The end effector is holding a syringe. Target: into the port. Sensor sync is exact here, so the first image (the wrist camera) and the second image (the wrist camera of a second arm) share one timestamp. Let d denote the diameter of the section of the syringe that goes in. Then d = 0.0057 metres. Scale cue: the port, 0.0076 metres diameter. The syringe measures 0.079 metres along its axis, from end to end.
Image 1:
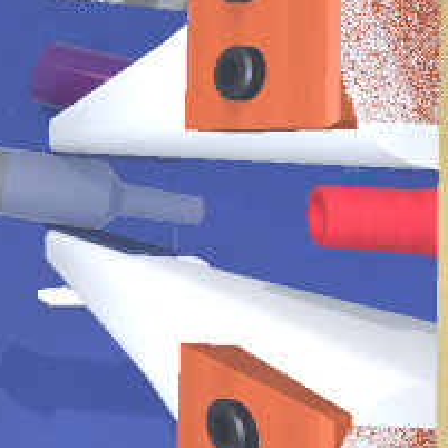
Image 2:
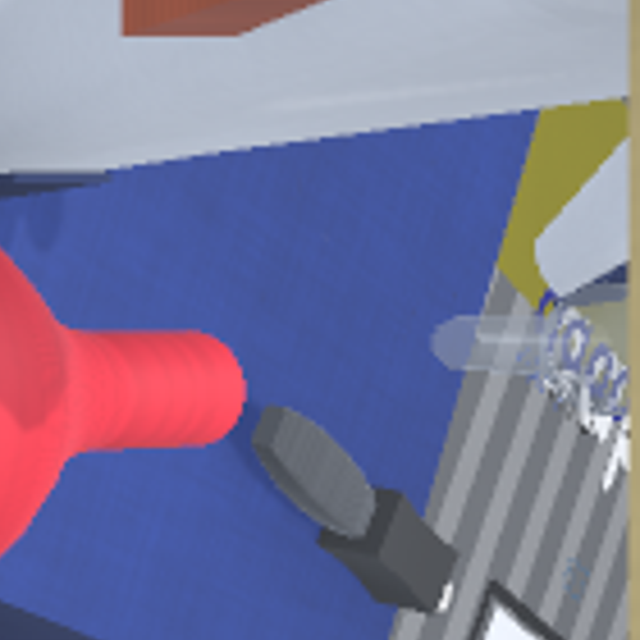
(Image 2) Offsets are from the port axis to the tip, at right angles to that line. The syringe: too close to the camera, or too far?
Too close

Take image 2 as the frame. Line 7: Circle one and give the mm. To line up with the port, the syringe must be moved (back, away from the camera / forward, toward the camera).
Back, away from the camera, 10.3 mm

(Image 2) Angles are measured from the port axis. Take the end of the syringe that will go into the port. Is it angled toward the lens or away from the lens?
Away from the lens

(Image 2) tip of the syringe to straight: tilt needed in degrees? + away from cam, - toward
-11°

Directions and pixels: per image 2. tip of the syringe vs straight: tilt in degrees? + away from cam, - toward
+11°

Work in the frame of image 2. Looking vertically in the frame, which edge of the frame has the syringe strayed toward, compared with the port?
The top edge

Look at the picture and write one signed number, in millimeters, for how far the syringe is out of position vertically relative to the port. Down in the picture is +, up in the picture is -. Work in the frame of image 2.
-3.7 mm

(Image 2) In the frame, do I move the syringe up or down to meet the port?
down

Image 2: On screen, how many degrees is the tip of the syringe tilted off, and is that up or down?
3°, up

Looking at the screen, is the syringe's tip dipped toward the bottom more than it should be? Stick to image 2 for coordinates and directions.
No
